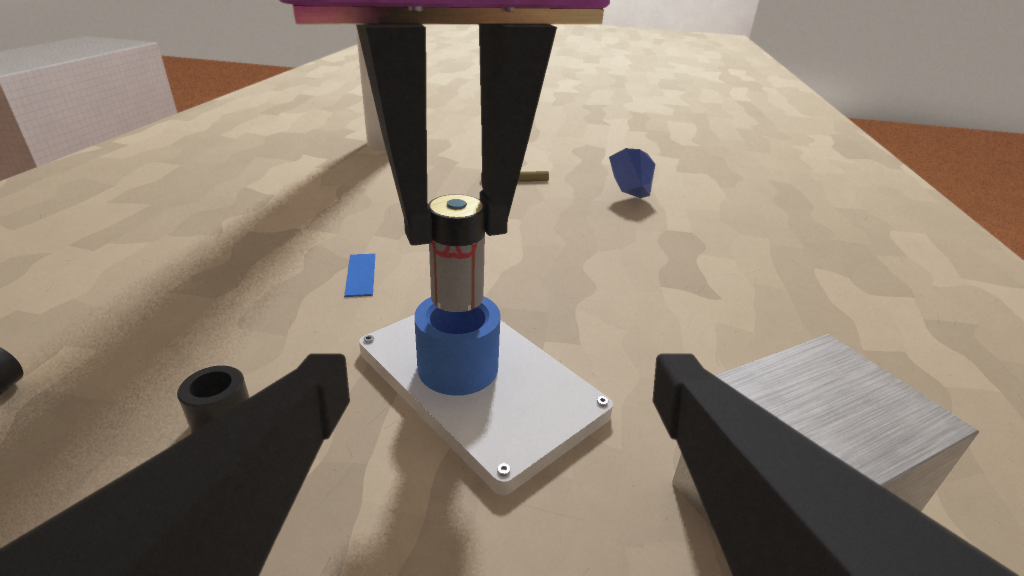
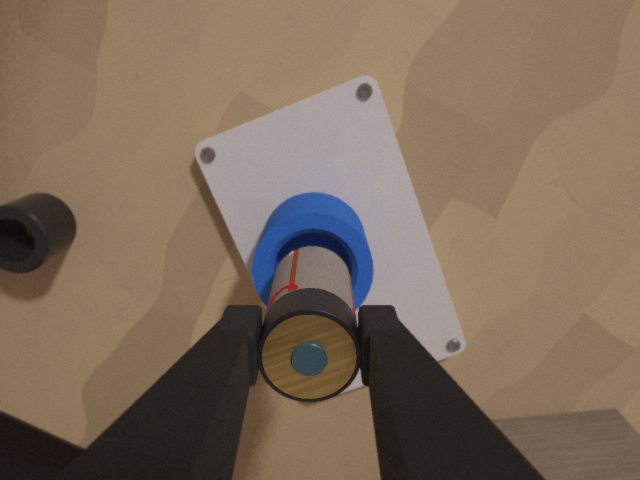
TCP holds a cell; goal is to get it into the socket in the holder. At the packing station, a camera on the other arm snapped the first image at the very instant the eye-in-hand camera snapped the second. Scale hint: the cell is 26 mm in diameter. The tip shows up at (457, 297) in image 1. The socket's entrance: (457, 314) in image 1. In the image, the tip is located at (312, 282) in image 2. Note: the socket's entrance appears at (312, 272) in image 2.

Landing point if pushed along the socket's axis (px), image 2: (312, 271)
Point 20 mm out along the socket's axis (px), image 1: (457, 281)
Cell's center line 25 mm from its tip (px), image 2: (310, 314)
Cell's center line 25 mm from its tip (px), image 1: (457, 253)
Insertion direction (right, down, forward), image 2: [0.00, -0.30, 0.95]
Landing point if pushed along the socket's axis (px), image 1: (457, 314)
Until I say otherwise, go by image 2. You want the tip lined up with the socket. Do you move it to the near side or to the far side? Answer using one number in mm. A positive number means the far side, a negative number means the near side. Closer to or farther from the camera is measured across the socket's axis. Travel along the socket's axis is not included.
0.1
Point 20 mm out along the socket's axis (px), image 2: (311, 293)
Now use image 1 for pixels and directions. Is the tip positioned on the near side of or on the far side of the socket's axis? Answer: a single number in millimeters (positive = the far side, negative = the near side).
0.1
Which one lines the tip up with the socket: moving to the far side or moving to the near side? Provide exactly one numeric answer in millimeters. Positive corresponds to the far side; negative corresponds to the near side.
-0.1
